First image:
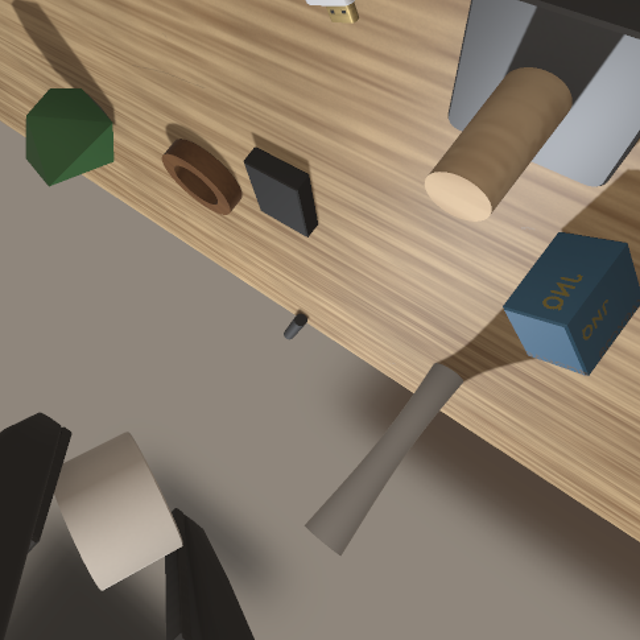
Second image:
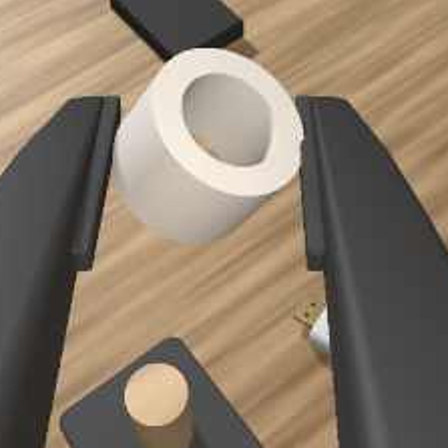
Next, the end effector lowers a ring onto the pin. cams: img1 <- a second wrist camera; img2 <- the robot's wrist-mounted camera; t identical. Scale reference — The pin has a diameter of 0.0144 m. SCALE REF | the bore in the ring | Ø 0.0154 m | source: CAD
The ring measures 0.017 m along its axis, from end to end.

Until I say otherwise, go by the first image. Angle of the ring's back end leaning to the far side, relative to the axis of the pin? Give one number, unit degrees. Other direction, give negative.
-14

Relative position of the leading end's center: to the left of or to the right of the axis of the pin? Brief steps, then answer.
Leading end at (155, 487), pin at (456, 197)
Gap along the axis ≈ 82.5 mm
Pushed straight on, it lands at (405, 167)
Its miss has a component of 59.5 px left
Scale that way ≈ 5.01 px/mm
Offset = 59.5 / 5.01 = 11.9 mm
Final answer: Left

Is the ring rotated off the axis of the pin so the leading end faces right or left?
Right
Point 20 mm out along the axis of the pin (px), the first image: (397, 274)
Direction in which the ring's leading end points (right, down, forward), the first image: [0.88, -0.42, 0.22]
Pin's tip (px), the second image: (156, 393)
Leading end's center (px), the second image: (182, 171)
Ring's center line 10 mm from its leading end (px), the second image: (210, 141)
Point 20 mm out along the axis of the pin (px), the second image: (148, 360)
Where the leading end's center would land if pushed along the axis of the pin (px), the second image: (202, 368)

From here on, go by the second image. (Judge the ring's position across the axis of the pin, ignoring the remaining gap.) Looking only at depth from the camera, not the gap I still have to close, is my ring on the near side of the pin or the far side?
It's on the far side.

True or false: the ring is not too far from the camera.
False
